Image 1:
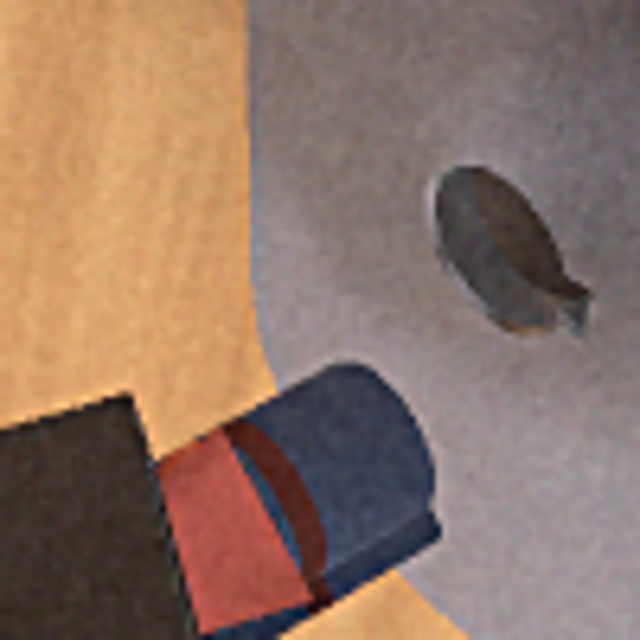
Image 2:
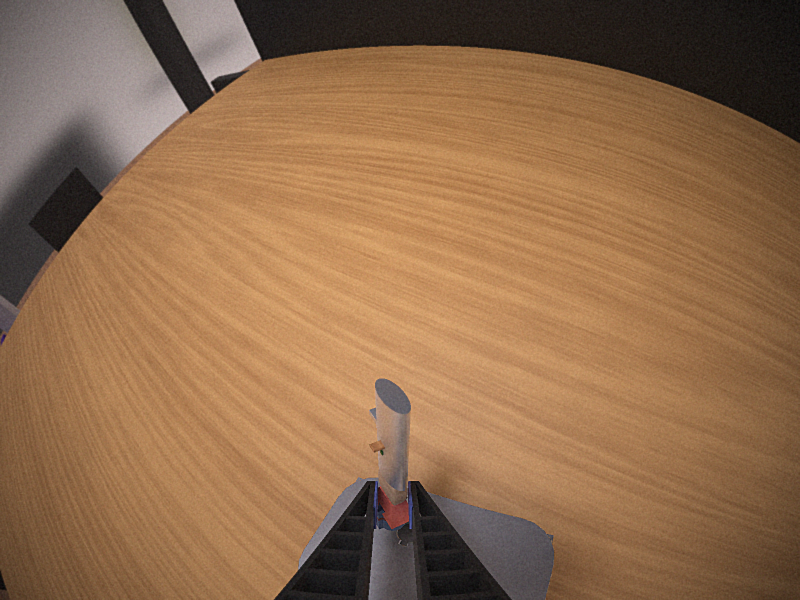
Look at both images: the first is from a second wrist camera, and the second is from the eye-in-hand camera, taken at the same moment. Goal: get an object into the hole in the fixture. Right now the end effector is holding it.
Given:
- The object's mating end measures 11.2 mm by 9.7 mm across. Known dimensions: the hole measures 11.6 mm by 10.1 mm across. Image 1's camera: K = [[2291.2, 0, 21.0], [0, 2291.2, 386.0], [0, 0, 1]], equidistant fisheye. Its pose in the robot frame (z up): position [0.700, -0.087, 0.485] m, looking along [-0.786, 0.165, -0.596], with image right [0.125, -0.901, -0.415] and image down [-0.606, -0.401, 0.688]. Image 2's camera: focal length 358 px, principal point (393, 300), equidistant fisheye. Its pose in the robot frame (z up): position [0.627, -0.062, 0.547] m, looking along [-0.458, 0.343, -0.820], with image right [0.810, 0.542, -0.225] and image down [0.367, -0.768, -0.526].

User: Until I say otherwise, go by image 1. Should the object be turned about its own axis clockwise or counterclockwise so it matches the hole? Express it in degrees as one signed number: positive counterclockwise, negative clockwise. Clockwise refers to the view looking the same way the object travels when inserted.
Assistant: +37
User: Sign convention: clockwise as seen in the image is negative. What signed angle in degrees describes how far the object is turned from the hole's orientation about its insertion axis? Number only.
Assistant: -37
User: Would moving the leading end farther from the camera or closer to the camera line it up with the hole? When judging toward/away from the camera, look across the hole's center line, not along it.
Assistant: closer
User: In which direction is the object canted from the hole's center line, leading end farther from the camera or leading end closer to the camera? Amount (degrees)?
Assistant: closer, 3°
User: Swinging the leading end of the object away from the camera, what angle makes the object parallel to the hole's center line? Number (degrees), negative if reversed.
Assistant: +3
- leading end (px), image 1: (382, 436)
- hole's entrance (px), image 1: (494, 250)
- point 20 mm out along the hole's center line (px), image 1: (224, 432)
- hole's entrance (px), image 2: (409, 531)
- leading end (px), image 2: (392, 520)
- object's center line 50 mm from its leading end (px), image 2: (392, 440)
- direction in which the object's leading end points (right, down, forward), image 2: [0.00, 0.89, 0.46]
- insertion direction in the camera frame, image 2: [0.04, 0.85, 0.53]
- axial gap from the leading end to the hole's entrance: 10.2 mm
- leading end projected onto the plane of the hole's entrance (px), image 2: (393, 529)
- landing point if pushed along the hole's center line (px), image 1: (510, 345)
